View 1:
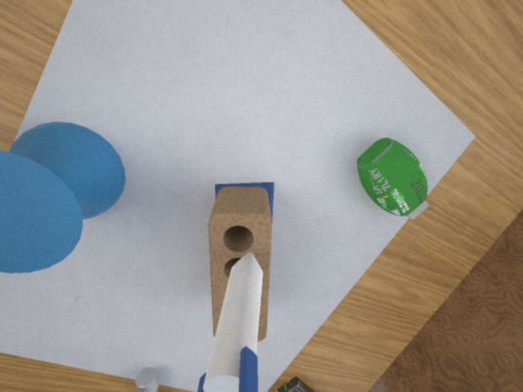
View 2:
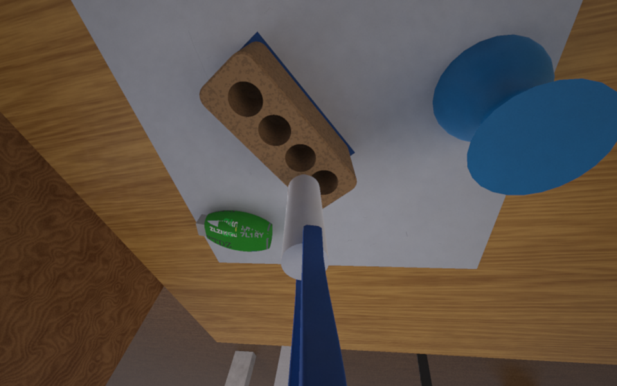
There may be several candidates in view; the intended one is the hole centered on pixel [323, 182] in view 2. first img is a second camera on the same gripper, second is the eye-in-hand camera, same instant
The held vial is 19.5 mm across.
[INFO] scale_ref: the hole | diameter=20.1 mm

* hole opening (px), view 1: [238, 239]
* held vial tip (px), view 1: [249, 255]
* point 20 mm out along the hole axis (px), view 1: [236, 256]
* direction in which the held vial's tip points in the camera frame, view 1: [0.05, -0.43, 0.90]
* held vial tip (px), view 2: [303, 177]
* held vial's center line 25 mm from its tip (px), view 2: [303, 194]
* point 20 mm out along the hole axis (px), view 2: [325, 199]
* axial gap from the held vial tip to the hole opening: 0 mm
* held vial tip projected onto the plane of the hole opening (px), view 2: [303, 177]
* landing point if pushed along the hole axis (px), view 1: [249, 255]
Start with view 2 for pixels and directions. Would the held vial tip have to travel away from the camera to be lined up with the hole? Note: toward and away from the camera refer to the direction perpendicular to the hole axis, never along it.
yes
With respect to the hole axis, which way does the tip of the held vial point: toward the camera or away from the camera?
away
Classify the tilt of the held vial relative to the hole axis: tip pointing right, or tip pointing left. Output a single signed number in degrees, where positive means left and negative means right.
1.4
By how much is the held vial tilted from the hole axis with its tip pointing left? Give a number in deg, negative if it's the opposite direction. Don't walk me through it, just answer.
1.4
